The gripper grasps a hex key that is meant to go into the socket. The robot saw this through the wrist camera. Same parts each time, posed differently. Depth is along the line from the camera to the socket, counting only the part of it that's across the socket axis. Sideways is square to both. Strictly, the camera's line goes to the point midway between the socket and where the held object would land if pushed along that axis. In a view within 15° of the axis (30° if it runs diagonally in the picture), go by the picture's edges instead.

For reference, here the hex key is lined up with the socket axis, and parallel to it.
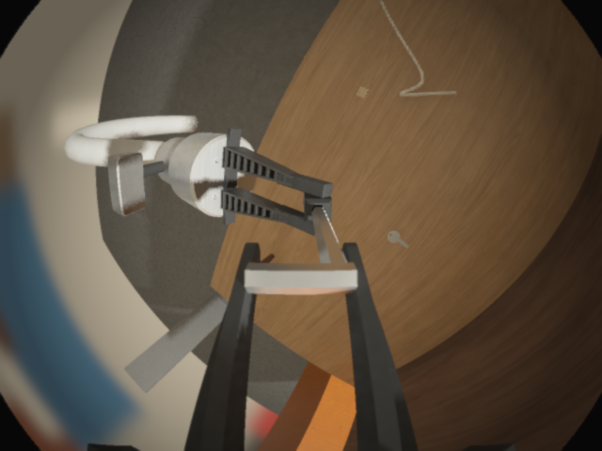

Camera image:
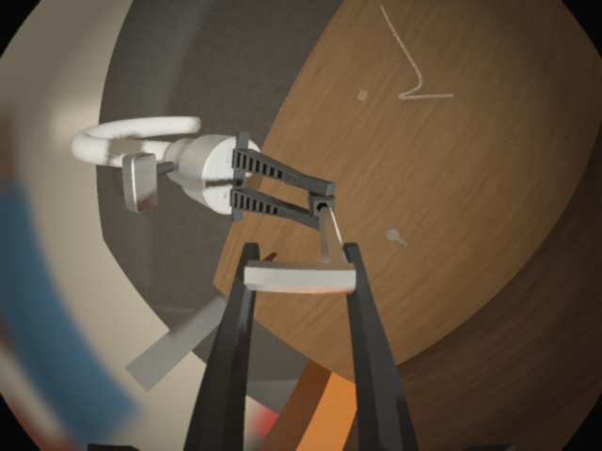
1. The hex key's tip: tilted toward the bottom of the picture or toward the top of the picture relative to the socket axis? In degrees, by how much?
0°

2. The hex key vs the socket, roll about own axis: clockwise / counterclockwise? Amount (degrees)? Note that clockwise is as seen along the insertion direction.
0°

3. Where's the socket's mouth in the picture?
(322, 208)

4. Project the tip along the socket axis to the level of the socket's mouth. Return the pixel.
(322, 206)

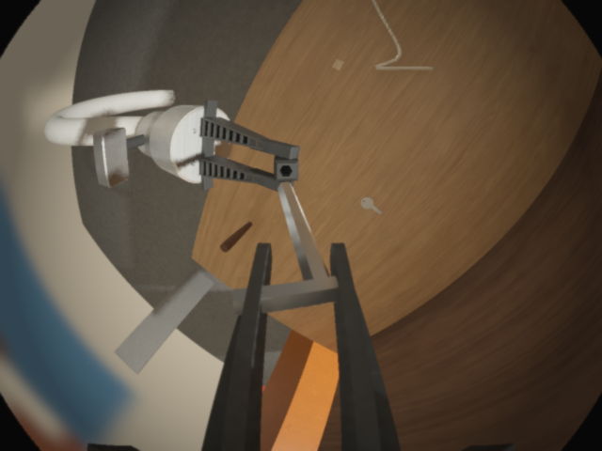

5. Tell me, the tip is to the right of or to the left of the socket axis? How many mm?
2 mm left

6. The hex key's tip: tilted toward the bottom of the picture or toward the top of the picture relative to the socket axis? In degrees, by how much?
9° up

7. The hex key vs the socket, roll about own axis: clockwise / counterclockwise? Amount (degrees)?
1° counterclockwise

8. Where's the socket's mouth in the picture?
(285, 171)

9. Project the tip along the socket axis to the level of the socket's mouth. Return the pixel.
(283, 176)

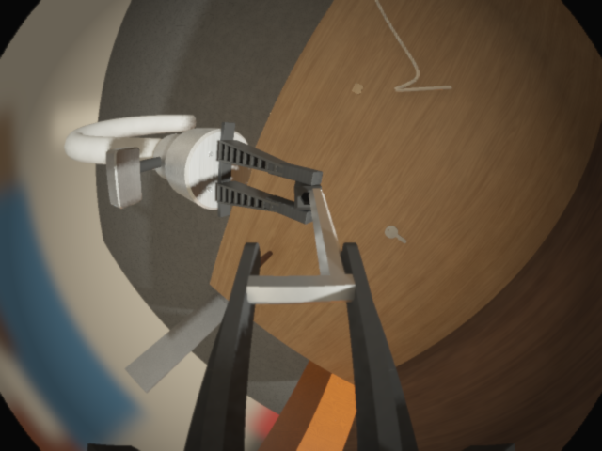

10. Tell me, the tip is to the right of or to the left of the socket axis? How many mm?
5 mm right

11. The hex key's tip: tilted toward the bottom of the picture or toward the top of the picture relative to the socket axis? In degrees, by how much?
13° up

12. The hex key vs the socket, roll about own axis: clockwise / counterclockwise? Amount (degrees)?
0°

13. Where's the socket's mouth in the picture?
(307, 198)

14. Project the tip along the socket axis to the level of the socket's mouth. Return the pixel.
(315, 191)

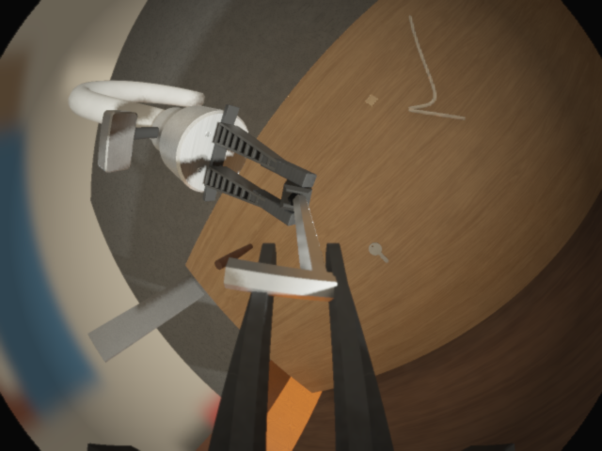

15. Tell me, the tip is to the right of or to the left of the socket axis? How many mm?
3 mm right

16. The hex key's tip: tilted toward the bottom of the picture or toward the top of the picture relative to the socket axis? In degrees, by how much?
8° up

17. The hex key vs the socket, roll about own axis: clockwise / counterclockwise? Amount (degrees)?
1° clockwise

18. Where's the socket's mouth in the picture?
(295, 199)

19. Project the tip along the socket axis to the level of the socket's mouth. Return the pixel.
(300, 200)

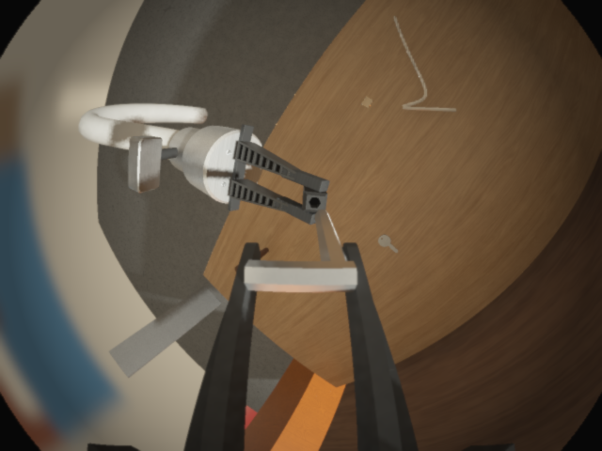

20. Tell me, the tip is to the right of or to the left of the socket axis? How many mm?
3 mm right

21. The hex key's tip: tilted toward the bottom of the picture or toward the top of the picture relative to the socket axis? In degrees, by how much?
1° down

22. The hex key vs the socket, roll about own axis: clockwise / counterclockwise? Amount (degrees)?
5° counterclockwise

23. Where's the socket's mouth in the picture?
(314, 202)

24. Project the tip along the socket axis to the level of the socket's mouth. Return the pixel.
(318, 205)

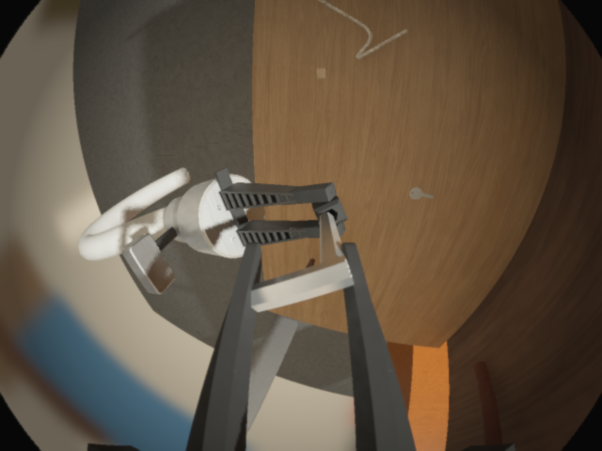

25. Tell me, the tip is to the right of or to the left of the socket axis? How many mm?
3 mm left

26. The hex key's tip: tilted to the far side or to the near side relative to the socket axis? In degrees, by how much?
6° to the far side

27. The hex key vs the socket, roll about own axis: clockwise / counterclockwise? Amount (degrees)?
4° clockwise

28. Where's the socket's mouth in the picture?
(331, 215)

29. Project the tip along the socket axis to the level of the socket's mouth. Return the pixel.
(326, 218)

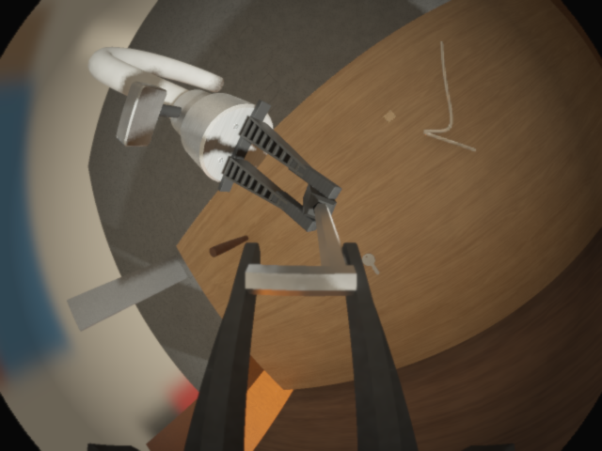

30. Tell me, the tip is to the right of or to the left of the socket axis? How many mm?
1 mm right

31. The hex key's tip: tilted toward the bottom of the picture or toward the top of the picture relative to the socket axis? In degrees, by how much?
2° up

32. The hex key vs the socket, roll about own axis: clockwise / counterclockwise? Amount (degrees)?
21° counterclockwise

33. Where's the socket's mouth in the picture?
(319, 209)

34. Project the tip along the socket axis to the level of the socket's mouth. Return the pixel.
(320, 207)
